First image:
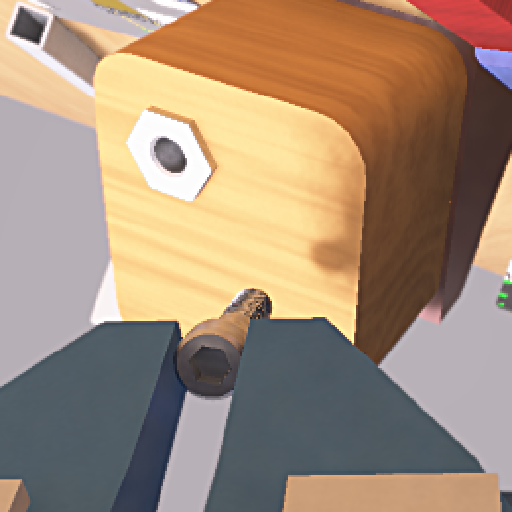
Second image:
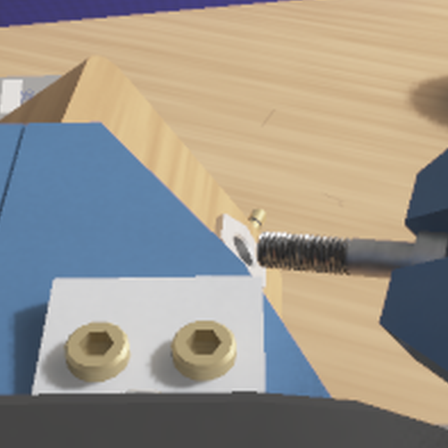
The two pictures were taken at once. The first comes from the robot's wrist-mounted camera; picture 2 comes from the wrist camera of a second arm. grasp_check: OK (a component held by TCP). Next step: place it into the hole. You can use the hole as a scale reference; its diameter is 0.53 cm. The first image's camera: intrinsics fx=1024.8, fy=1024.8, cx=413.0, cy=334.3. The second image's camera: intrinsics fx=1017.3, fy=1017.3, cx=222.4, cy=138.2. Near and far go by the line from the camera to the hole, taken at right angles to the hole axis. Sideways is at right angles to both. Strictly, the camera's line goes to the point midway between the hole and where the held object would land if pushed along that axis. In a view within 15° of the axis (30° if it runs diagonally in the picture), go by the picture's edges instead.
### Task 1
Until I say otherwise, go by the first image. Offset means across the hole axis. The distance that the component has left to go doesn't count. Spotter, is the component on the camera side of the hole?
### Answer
Yes
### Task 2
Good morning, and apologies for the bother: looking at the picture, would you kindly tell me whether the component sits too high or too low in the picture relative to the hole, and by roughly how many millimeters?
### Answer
Too low, by 21.5 mm
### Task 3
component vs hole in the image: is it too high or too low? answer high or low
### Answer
low
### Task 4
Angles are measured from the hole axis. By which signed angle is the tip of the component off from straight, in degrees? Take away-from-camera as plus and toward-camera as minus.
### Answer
+32°
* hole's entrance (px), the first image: (168, 157)
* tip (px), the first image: (253, 306)
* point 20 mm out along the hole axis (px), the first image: (67, 227)
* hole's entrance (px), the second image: (244, 250)
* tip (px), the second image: (262, 249)
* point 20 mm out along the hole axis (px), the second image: (351, 188)
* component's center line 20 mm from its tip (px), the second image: (410, 261)
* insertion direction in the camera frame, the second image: [-0.80, 0.50, 0.33]
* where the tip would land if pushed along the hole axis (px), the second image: (197, 286)
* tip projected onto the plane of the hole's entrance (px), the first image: (297, 263)
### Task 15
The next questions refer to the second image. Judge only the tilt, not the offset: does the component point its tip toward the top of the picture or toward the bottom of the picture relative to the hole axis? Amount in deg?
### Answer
up, 31 degrees
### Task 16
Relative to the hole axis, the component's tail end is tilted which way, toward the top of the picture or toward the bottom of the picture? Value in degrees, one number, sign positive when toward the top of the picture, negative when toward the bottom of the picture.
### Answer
-31
